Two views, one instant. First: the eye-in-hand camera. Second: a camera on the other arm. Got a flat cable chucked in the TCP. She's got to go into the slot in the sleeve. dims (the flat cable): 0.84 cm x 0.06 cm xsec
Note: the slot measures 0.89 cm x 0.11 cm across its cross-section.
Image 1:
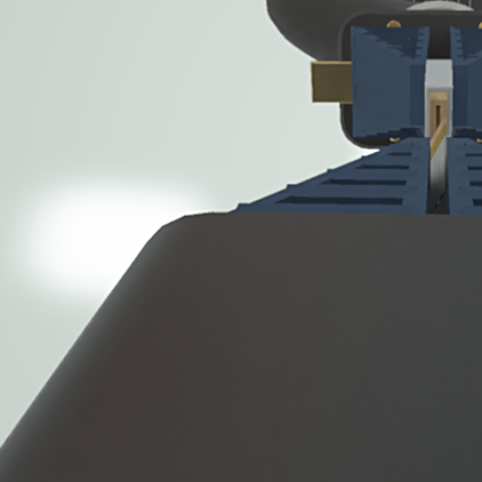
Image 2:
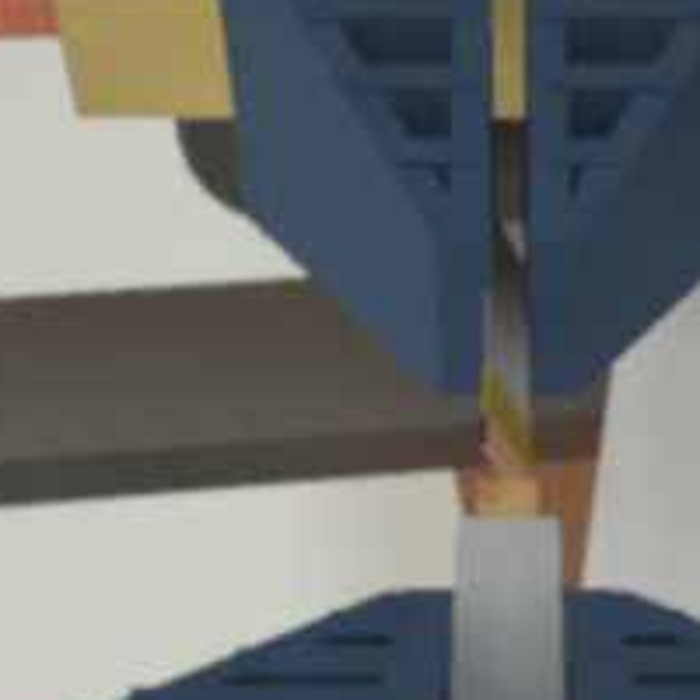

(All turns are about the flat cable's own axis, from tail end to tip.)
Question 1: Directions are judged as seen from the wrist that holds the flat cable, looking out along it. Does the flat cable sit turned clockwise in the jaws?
yes

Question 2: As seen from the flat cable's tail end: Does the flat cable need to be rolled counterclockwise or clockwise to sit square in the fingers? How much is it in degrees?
counterclockwise, 25.5°

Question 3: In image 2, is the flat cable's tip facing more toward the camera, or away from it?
toward
